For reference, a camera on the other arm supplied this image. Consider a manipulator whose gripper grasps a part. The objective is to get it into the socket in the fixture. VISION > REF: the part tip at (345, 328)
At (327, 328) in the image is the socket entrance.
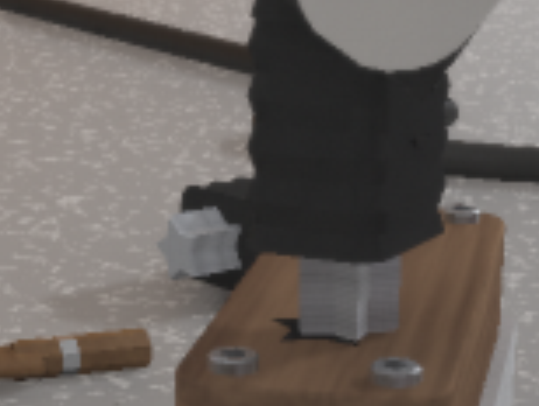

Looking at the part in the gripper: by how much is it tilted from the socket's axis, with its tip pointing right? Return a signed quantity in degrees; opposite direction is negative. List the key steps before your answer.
Tip at (345, 328)
20 mm back along its center line: (350, 126)
If it were straight, that would be at (351, 128)
The difference has a component of 1.1 px left
At about 10.4 px/mm, that's 1.1 / 10.4 = 0.1 mm
Its upper end leans asin(0.1 / 20) = 0° that way
Final answer: 0
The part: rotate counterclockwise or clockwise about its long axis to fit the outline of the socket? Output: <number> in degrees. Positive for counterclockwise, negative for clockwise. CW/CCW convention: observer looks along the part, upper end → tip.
16
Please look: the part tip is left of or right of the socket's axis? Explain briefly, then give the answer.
Tip at (345, 328), socket at (327, 328)
Gap along the axis ≈ 0.3 mm
Pushed straight in, it lands at (345, 331)
Its miss has a component of 17.8 px right
Scale that way ≈ 10.01 px/mm
Offset = 17.8 / 10.01 = 1.8 mm
Final answer: right
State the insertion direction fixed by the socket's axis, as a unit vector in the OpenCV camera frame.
[-0.03, 0.93, 0.37]
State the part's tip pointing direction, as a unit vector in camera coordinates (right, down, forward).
[-0.02, 0.94, 0.34]
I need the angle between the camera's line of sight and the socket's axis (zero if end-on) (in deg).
73°
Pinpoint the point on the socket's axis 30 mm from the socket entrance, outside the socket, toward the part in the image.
(335, 23)
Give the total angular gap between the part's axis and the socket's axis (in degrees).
2°
